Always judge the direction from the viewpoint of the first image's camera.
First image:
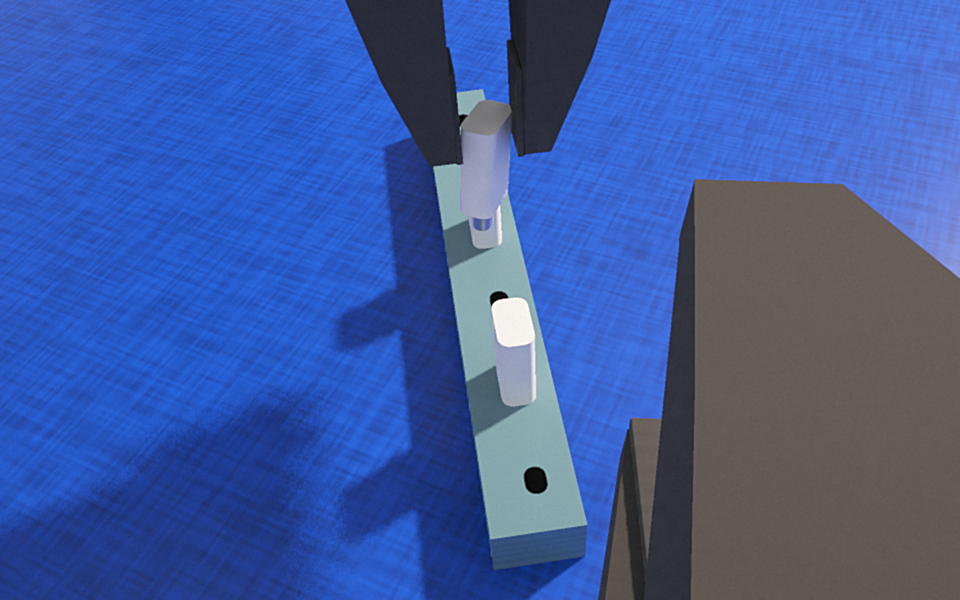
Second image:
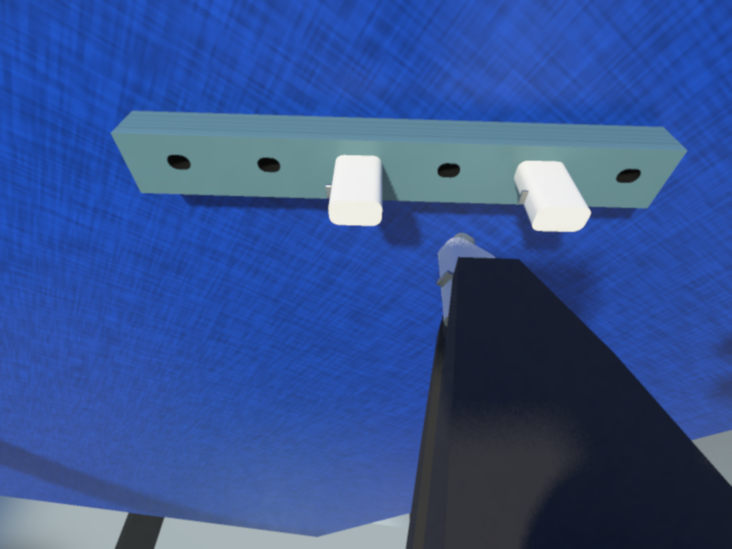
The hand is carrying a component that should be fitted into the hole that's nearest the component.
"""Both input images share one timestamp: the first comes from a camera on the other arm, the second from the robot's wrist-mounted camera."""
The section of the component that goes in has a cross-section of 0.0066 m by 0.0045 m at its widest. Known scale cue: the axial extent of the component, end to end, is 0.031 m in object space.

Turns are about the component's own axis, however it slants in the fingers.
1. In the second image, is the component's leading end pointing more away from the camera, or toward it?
Away
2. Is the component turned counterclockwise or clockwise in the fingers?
Clockwise
